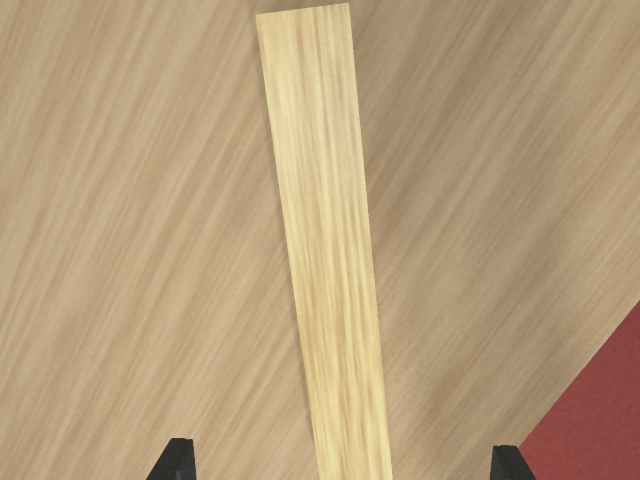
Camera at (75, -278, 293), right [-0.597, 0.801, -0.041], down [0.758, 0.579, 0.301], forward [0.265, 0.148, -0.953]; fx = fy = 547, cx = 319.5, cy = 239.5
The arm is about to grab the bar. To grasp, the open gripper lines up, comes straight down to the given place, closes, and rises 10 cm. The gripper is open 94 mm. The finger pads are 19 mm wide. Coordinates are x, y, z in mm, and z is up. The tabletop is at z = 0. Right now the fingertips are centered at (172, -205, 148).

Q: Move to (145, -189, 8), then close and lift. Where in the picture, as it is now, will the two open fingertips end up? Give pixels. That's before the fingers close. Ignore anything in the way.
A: (310, 273) and (480, 275)

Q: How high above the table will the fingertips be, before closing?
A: 8 mm

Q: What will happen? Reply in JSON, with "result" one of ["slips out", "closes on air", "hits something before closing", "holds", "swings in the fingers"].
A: {"result": "hits something before closing"}

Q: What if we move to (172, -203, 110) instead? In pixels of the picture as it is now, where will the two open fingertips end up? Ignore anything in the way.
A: (226, 398) and (469, 403)
